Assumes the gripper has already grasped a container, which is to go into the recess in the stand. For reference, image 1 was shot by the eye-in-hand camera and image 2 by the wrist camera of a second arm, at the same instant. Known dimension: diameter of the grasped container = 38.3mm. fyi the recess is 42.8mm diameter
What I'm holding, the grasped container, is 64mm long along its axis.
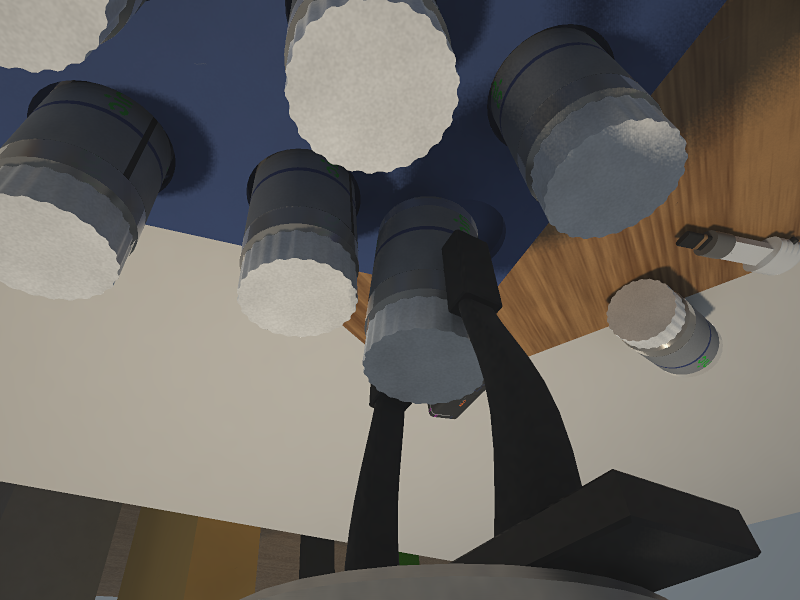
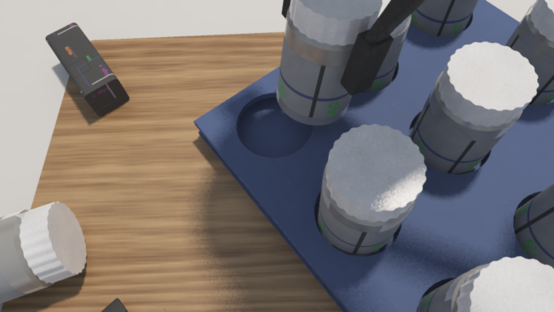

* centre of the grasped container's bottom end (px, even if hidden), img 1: (427, 236)
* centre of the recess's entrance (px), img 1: (457, 240)
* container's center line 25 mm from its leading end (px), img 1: (426, 279)
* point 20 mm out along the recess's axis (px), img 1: (466, 272)
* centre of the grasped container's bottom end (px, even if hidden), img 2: (312, 99)
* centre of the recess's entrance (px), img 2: (274, 123)
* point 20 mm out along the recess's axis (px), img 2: (272, 102)
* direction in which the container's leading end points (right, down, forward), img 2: [-0.09, 0.55, 0.83]
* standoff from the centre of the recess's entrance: 13.6 mm
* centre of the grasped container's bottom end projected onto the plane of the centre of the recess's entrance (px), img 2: (311, 113)
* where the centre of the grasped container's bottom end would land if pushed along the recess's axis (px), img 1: (423, 214)

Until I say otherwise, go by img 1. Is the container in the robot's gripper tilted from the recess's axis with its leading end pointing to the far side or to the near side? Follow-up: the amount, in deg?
6.1 deg to the far side

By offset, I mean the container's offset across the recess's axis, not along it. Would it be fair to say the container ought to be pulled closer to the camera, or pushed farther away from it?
pushed

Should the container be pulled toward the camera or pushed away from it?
pushed

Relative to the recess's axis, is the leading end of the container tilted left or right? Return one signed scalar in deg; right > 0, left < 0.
7.7

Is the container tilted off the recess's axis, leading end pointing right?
yes

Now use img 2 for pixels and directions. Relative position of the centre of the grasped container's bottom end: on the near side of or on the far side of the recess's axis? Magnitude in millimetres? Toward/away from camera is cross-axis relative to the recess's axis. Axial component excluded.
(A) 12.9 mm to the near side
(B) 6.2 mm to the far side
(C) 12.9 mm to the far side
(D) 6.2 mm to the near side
B
